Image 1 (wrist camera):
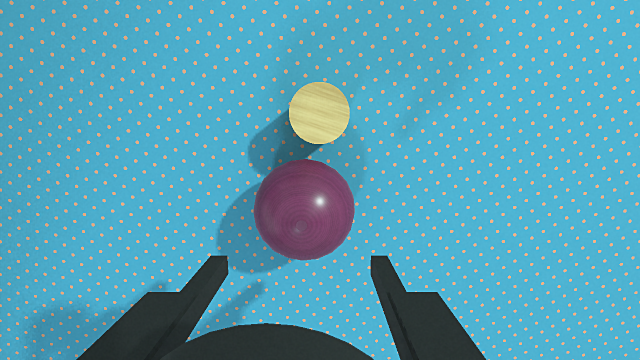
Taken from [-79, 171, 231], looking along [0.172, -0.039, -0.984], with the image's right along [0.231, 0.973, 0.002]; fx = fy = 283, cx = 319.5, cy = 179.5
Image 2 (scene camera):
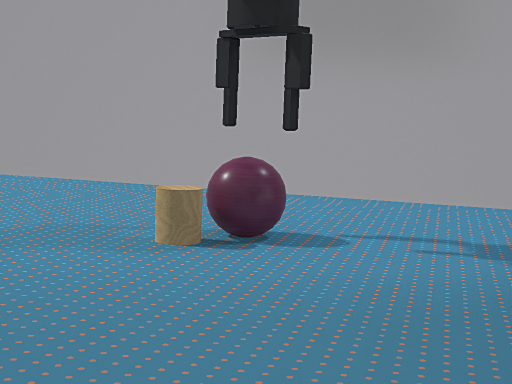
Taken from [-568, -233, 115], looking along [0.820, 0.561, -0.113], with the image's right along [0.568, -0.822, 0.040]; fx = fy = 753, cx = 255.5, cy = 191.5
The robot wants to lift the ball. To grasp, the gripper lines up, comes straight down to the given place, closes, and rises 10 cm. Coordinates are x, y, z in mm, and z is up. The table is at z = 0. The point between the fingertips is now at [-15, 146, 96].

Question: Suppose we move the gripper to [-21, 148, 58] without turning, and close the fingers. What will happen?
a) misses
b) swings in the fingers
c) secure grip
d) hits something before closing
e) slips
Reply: e

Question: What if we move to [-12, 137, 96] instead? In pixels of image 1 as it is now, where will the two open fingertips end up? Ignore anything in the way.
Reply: [214, 272] and [354, 272]

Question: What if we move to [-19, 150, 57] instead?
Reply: [252, 227] and [364, 228]
